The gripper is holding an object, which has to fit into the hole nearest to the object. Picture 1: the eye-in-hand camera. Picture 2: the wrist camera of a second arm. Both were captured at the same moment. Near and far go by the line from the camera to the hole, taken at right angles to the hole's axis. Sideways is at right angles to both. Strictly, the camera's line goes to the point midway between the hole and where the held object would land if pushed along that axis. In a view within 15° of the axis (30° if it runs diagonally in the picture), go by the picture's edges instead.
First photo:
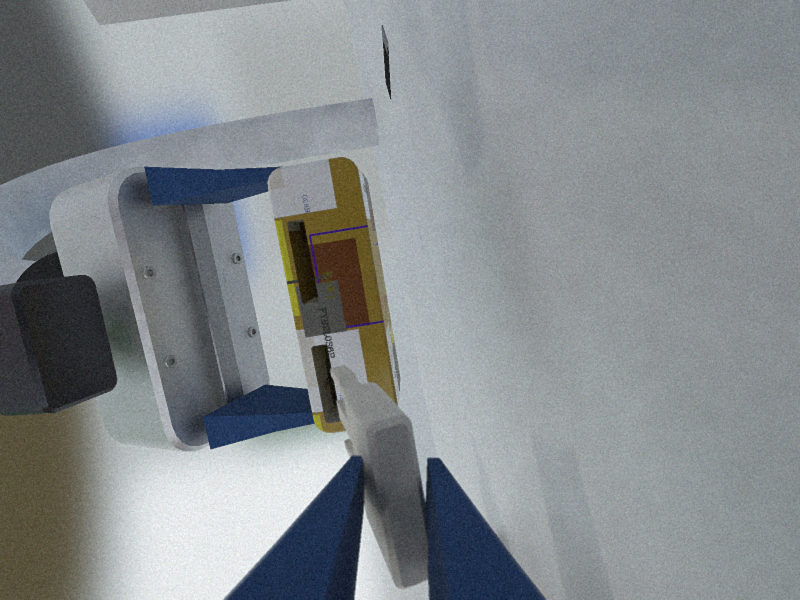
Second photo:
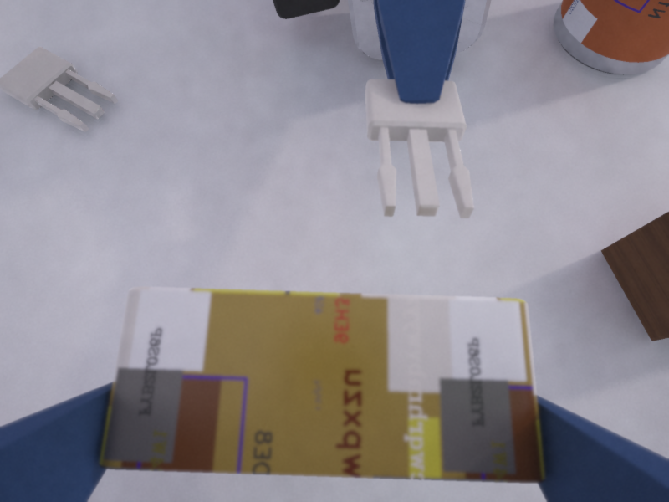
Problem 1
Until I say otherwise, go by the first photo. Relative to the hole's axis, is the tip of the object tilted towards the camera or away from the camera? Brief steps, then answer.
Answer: Tip at (345, 407)
50 mm back along its center line: (403, 505)
If it were straight, that would be at (301, 531)
The difference has a component of 54.2 px towards the camera
At about 6.07 px/mm, that's 54.2 / 6.07 = 8.9 mm
Its tail end leans asin(8.9 / 50) = 10° that way, so its tip points away from the camera
Answer: away

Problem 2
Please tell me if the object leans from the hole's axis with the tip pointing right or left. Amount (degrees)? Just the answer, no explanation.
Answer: left, 15°

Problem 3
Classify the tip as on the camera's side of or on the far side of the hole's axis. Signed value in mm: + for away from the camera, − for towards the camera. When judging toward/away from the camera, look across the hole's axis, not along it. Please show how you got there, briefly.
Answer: The first photo: tip at (345, 407), hole at (326, 384)
The second photo: tip at (428, 212), hole at (445, 300)
Let g be the gap along the axis, d the offset away from the first photo's camera, and s the offset to the right in the first photo
s ≈ 7.5 mm
In the first photo it looks 2.8 mm out along the axis: 0.36 g + 0.93 d - 0.07 s = 2.8
In the second photo it looks 21.7 mm out along the axis: 0.99 g + 0.04 d - 0.14 s = 21.7
Solving: g = 23.2 mm, d = -5.4 mm
Answer: -5.4

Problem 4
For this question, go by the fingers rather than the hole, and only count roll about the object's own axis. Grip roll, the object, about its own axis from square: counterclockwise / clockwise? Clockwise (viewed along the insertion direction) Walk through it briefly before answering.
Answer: Across its tip, its midline runs from (337, 409) to (353, 404)
Square in the fingers, that would run from (337, 407) to (353, 406)
So it's rolled about 11° counterclockwise
Answer: counterclockwise

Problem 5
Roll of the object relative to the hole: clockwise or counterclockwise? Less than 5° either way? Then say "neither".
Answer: neither

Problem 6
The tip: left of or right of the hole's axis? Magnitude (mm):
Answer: right, 7.5 mm

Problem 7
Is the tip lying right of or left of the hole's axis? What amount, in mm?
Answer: right, 7.5 mm

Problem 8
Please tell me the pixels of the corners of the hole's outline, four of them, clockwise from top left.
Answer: (310, 346), (327, 343), (341, 421), (325, 423)

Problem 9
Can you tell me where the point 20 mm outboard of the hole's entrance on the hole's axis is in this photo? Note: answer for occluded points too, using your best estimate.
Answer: (313, 409)

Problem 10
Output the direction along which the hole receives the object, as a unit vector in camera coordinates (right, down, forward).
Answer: [0.03, -0.15, 0.99]

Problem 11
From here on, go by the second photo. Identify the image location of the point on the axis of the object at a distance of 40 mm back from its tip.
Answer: (412, 109)

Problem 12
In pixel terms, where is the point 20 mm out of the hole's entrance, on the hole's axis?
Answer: (441, 210)

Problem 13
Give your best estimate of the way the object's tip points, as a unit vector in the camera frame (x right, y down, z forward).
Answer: [-0.02, 0.84, -0.55]

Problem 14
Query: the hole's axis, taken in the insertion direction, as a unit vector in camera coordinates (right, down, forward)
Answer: [-0.03, 0.96, -0.26]

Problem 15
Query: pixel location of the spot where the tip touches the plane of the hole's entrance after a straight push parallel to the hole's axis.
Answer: (431, 306)

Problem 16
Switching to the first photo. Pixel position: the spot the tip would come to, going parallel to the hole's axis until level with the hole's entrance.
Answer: (355, 378)

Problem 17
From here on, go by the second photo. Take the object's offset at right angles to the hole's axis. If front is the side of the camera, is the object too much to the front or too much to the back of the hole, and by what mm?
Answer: Too much to the back, 8.9 mm.

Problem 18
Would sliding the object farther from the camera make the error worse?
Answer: Yes

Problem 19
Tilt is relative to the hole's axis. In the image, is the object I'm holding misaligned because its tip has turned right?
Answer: Yes
